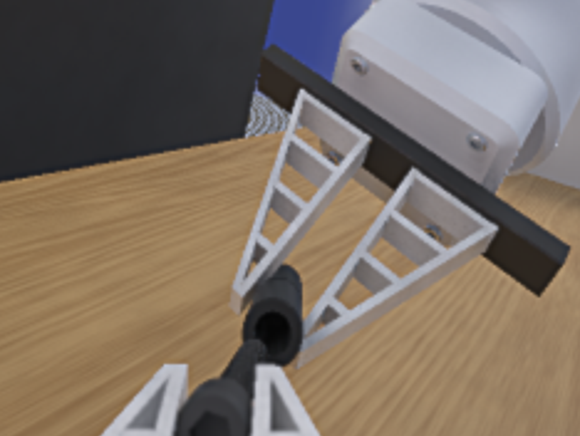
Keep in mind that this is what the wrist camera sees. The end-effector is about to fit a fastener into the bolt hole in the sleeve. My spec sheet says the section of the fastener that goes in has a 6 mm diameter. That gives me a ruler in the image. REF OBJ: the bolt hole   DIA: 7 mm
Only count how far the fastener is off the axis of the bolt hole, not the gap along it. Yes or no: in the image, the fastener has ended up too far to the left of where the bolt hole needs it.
Yes

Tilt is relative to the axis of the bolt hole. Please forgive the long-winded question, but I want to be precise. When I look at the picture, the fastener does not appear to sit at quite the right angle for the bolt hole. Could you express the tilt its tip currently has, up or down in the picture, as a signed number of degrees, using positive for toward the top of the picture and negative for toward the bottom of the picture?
-1.7°

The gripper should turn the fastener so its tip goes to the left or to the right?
So the tip goes to the left.

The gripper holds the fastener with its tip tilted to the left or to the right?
The tip is tilted to the right.

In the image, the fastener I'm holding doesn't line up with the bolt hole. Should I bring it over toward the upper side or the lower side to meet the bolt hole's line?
upper
